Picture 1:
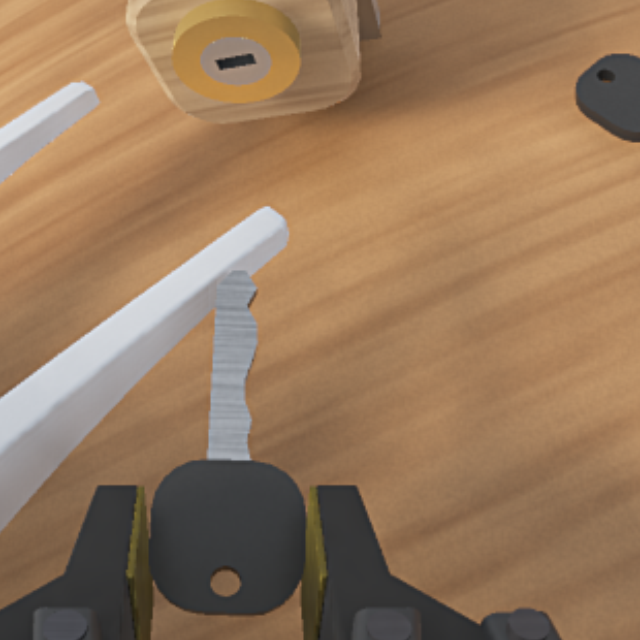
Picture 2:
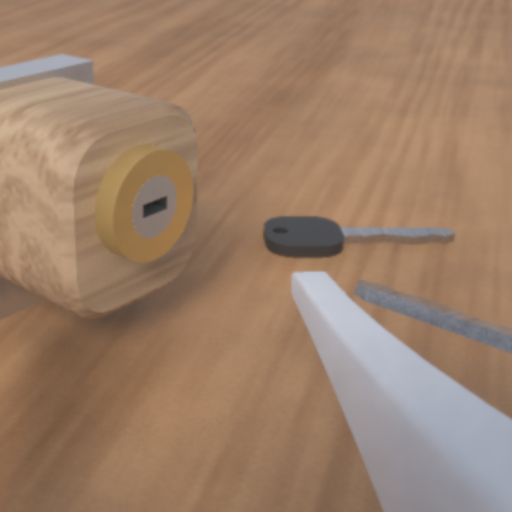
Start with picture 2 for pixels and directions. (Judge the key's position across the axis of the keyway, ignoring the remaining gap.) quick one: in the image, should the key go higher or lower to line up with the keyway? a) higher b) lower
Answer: a
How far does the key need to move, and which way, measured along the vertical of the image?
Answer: 1.4 mm toward the top
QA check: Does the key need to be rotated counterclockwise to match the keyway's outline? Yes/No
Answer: Yes
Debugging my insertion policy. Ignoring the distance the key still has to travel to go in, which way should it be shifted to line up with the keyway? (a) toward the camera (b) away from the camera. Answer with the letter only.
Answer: a
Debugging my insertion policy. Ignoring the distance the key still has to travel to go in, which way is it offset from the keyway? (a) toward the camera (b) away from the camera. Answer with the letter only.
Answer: b
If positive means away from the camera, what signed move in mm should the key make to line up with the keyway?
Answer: -3.0 mm
